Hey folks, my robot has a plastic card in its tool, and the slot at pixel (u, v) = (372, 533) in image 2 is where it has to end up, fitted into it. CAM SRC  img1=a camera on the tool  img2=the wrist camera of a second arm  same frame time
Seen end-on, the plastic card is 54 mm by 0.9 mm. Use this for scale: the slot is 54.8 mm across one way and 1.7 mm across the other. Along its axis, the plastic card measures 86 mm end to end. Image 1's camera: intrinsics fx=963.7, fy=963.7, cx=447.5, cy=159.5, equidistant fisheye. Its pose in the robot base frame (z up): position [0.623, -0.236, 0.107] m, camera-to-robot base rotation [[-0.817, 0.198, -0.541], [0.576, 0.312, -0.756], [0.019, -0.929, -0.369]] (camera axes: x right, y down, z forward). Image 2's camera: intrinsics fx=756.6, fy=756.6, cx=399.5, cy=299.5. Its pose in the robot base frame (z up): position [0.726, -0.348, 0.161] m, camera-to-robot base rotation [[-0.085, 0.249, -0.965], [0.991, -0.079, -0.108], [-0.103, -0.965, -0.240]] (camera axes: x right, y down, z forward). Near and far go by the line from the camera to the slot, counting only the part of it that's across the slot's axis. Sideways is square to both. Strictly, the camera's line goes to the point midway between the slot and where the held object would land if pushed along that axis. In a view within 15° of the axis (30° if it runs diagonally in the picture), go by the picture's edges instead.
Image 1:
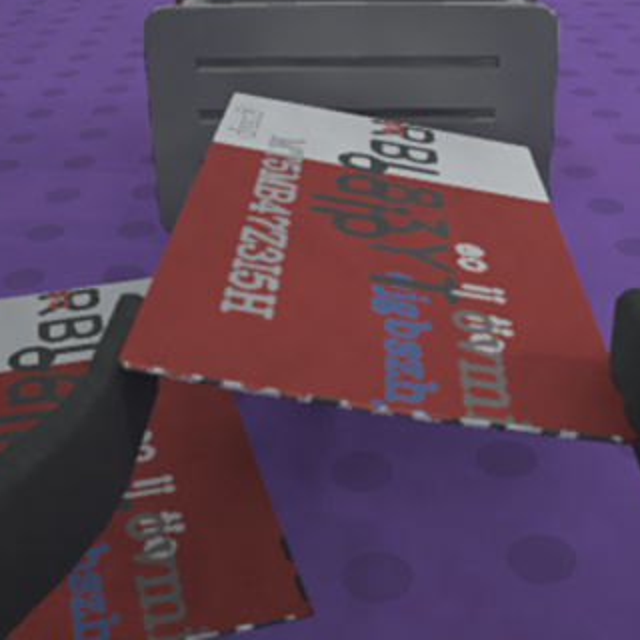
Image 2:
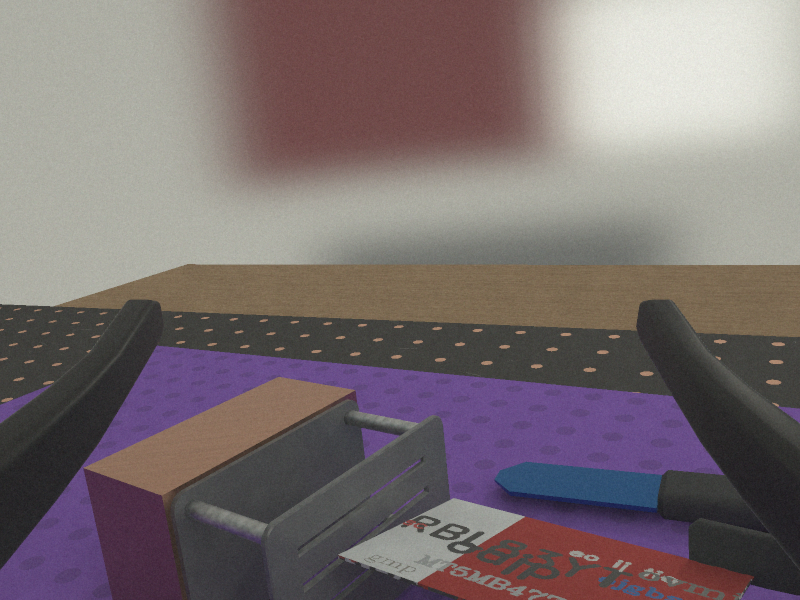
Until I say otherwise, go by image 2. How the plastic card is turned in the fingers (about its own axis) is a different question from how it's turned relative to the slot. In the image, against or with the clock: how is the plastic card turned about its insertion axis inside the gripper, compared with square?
with the clock

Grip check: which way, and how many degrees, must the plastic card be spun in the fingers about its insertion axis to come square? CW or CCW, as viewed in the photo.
CCW 12°

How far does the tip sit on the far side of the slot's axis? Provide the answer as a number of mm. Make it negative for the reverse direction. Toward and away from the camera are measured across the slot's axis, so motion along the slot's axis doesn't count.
5

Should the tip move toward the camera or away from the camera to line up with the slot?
Toward

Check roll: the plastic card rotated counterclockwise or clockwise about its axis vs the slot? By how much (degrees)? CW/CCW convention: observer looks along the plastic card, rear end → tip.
Clockwise, 12°

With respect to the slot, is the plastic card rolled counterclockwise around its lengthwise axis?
No

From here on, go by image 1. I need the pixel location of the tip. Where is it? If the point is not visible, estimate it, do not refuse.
(382, 122)

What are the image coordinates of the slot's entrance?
(346, 115)

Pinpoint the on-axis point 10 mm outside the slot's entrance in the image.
(344, 134)

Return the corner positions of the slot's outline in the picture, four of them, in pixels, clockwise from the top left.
(203, 112), (490, 110), (490, 119), (204, 121)

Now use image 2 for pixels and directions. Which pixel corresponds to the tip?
(401, 525)

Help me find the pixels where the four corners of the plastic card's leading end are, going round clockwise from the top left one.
(340, 552), (450, 499), (450, 502), (340, 556)

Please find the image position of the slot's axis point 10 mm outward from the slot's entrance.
(401, 542)

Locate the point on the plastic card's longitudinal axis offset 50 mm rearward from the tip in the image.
(567, 574)

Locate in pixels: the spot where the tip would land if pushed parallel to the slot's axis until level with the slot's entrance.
(386, 520)

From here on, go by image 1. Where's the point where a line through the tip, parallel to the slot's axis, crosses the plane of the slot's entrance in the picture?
(382, 113)
